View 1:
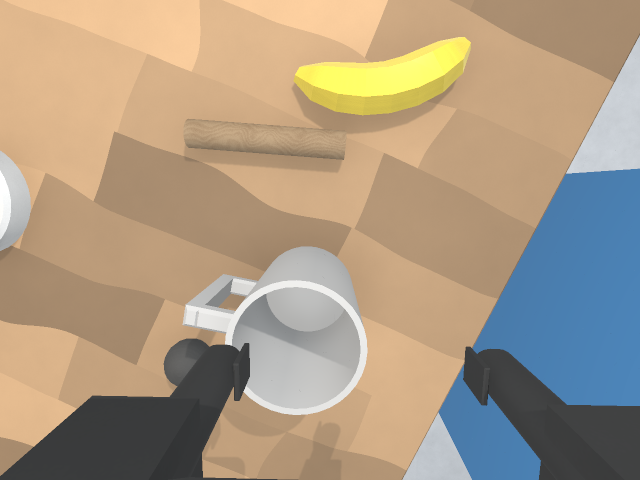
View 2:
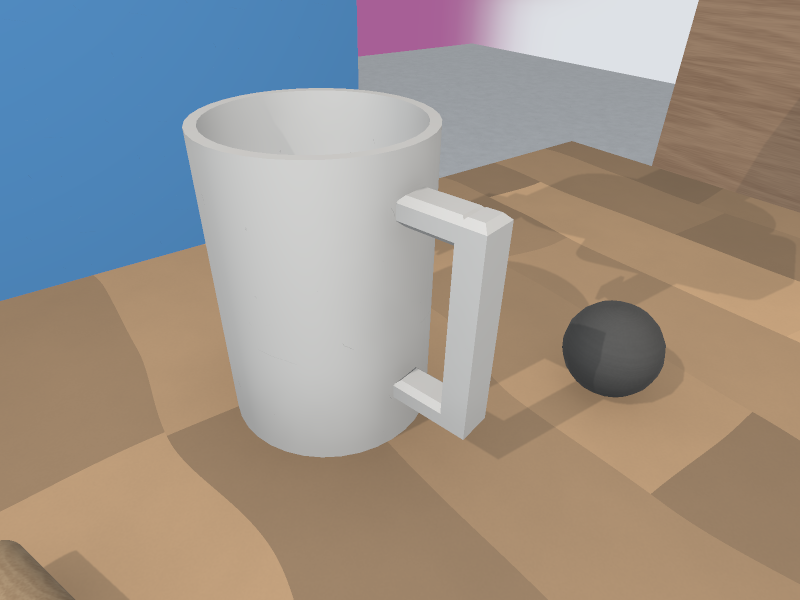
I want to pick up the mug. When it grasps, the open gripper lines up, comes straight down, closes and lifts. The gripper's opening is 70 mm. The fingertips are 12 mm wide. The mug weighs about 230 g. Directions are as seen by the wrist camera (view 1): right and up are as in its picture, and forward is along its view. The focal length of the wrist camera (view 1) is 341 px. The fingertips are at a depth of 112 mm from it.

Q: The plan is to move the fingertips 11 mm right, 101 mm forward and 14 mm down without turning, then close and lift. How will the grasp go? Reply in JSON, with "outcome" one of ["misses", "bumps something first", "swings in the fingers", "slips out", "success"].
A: {"outcome": "success"}

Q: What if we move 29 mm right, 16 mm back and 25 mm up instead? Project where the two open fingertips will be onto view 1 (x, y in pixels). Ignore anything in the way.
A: (339, 291) and (589, 294)

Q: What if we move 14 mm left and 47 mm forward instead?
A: (241, 324) and (391, 326)
